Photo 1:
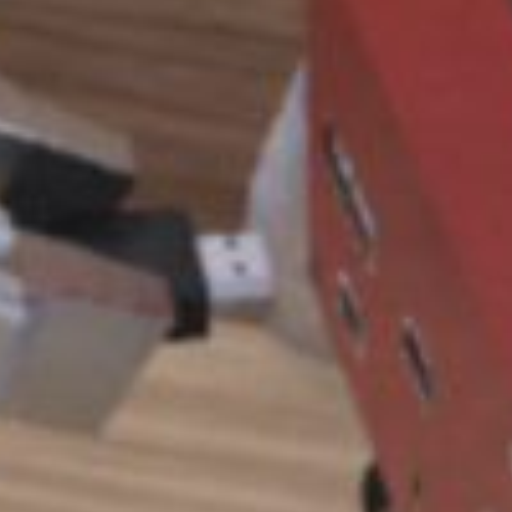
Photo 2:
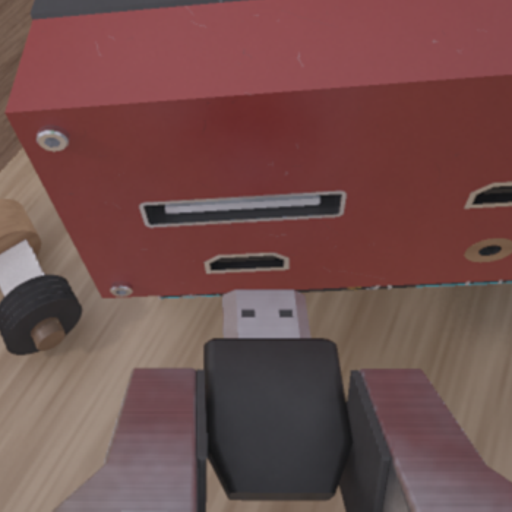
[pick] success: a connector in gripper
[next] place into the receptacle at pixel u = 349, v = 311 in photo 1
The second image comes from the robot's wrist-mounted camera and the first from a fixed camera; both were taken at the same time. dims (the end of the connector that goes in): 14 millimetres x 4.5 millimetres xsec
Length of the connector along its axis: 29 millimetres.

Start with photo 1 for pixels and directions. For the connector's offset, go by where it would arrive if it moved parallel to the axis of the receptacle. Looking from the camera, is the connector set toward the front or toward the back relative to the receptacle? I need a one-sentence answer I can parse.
It is set toward the front.
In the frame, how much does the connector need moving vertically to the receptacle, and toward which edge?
6.8 mm, toward the bottom edge
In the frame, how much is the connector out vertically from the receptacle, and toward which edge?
6.8 mm, toward the top edge
